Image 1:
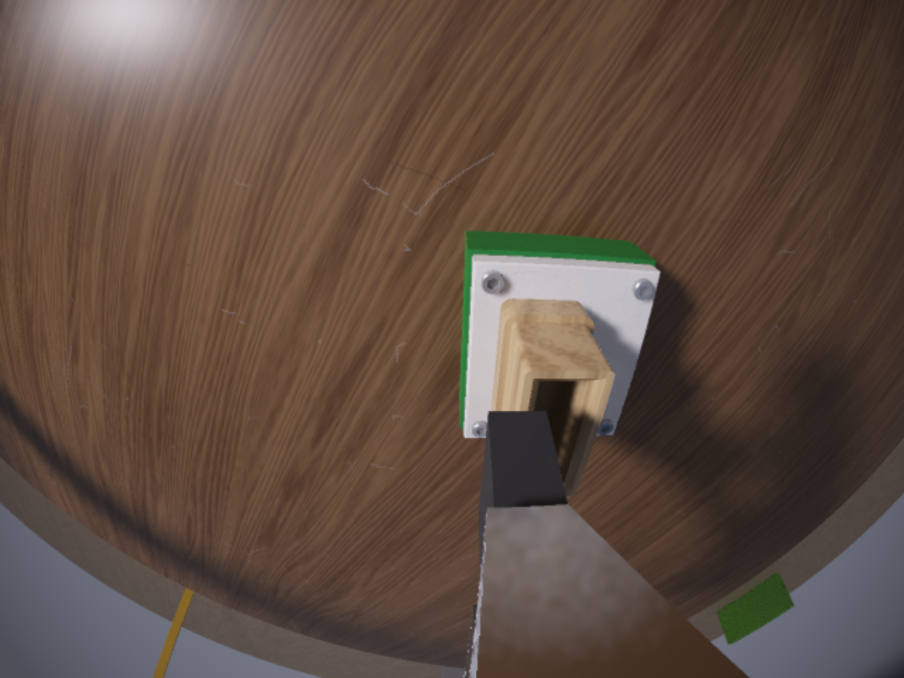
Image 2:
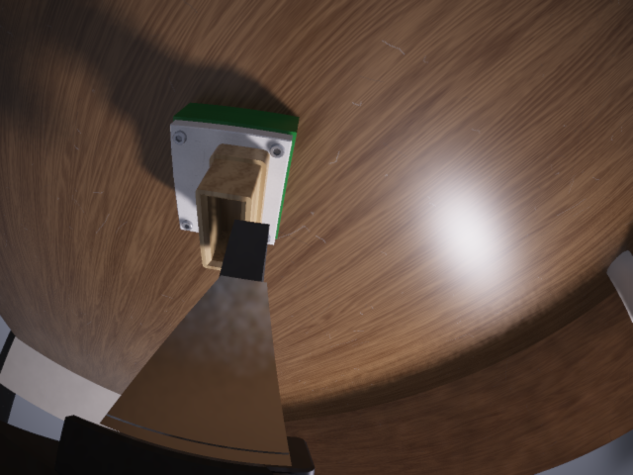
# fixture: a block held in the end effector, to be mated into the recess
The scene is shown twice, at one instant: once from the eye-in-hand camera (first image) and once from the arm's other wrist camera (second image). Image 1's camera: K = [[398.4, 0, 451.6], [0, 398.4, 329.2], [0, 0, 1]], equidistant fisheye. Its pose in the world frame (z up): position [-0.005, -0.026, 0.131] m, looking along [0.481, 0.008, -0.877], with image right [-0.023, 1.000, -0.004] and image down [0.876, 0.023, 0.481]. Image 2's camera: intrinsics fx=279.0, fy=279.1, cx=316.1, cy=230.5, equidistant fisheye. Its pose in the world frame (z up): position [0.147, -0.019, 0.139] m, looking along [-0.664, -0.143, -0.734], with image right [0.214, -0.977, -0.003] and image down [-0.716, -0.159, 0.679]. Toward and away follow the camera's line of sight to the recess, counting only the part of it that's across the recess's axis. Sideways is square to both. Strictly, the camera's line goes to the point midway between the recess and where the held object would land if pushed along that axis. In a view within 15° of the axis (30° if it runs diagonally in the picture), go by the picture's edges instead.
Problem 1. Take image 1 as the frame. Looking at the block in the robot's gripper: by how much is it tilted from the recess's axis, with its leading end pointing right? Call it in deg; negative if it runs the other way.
1
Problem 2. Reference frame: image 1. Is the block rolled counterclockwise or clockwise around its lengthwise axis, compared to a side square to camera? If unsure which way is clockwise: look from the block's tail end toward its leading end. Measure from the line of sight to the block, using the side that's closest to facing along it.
clockwise
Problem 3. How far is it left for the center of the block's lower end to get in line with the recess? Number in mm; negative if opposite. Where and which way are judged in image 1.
-12.2
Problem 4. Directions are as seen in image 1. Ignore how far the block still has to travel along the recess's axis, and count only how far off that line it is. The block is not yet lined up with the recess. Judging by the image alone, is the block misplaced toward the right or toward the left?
Toward the left
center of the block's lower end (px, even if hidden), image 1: (508, 466)
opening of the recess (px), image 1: (555, 443)
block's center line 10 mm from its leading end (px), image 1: (512, 500)
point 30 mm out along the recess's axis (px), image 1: (581, 545)
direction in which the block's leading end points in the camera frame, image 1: [0.03, -0.48, 0.88]
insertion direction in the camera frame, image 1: [0.00, -0.48, 0.88]
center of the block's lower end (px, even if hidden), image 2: (250, 255)
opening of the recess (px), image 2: (223, 237)
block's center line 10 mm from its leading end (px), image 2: (246, 275)
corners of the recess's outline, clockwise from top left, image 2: (205, 199), (240, 204), (238, 268), (210, 263)
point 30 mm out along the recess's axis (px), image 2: (203, 299)
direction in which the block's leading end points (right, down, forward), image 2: [-0.02, -0.68, 0.73]
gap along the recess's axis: 7.1 mm
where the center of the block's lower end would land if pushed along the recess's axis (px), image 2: (253, 242)
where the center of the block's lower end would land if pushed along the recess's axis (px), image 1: (505, 445)
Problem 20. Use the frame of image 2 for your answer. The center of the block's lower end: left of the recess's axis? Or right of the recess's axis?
right
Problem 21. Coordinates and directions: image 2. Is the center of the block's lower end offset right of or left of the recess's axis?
right
